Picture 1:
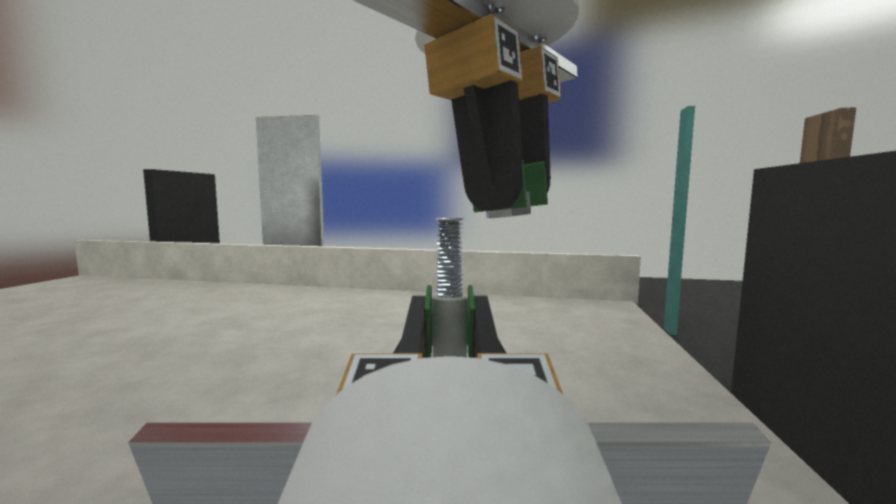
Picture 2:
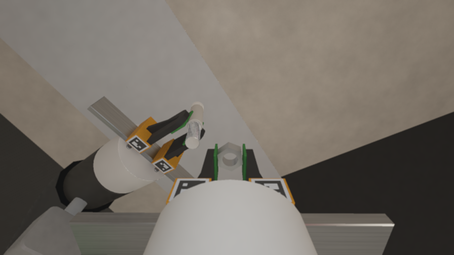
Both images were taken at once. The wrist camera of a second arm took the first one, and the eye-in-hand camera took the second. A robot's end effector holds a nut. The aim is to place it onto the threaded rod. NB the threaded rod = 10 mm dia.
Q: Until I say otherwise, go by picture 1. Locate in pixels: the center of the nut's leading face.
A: (508, 216)
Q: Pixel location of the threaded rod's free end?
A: (449, 218)
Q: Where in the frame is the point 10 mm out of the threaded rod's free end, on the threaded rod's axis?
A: (449, 189)
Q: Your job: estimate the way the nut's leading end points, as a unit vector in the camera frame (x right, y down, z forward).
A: [0.11, 0.99, 0.10]
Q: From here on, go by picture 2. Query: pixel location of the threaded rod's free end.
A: (192, 143)
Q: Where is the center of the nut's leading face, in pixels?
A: (230, 153)
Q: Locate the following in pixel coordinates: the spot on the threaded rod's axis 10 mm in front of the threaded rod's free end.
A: (191, 151)
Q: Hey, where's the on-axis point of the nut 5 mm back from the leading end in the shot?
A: (230, 157)
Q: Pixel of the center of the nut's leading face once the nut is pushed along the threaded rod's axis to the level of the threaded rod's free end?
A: (229, 152)
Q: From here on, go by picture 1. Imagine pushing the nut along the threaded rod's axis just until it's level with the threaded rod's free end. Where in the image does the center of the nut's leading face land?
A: (508, 219)
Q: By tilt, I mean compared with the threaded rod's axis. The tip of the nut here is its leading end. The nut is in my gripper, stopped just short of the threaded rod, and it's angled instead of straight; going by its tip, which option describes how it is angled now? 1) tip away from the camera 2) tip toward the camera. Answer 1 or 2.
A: 1
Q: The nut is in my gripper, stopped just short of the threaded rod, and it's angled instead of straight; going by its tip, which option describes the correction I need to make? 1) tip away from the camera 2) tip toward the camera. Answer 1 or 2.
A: 2
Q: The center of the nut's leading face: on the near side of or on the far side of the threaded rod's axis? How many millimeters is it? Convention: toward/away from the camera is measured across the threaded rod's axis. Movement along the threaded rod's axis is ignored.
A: far side, 17 mm
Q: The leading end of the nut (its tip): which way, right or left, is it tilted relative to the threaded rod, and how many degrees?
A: Right, 6°
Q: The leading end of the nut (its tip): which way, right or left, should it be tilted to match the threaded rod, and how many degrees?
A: Left, 6°
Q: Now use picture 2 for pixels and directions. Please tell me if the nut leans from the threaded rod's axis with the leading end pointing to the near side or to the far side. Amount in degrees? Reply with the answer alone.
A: far side, 3°
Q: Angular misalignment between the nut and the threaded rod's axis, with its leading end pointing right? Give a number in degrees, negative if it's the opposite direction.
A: 6
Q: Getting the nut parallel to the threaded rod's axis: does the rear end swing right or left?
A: right
